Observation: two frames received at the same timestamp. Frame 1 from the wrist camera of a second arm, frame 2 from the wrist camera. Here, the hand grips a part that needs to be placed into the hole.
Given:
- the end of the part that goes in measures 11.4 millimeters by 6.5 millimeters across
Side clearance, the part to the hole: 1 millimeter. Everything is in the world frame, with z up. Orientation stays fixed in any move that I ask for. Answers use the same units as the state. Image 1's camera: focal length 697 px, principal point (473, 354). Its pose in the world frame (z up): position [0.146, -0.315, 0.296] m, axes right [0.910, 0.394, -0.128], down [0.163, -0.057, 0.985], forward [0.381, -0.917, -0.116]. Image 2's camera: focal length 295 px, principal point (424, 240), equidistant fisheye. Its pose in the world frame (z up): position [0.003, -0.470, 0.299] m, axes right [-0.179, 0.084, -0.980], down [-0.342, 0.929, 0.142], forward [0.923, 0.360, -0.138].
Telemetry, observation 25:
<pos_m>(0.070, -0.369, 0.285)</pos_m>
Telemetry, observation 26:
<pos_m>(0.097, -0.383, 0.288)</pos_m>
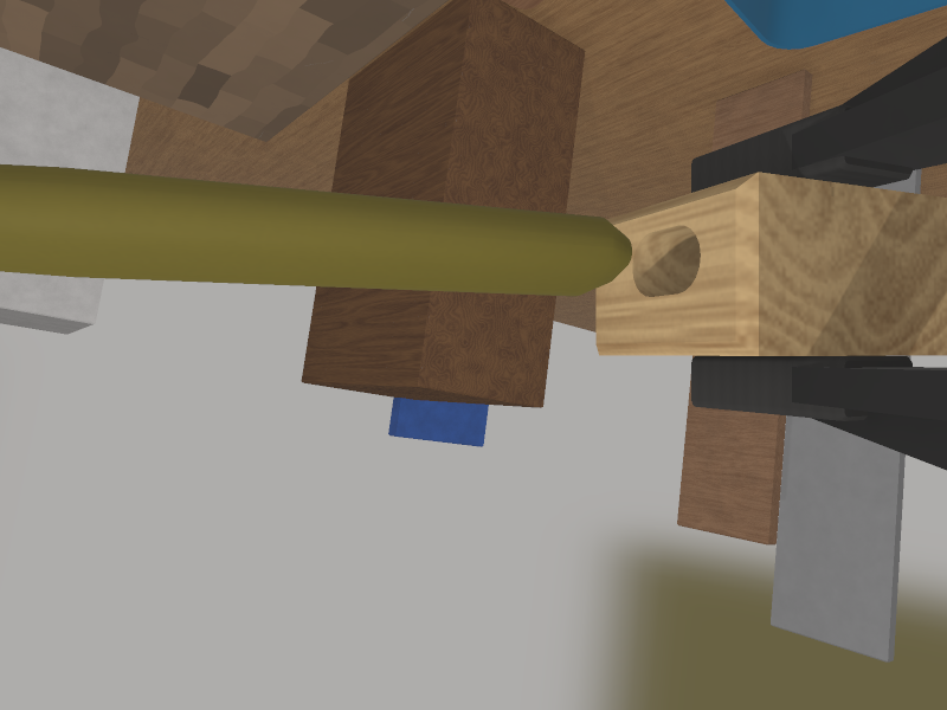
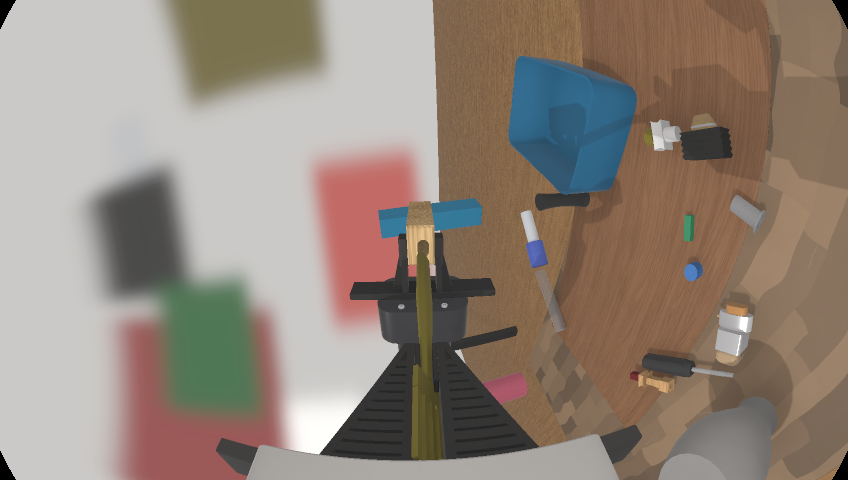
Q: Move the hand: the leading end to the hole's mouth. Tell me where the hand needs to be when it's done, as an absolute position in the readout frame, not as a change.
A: (0.106, -0.386, 0.286)
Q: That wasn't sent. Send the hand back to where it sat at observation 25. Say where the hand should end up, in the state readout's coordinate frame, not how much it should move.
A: (0.070, -0.369, 0.285)
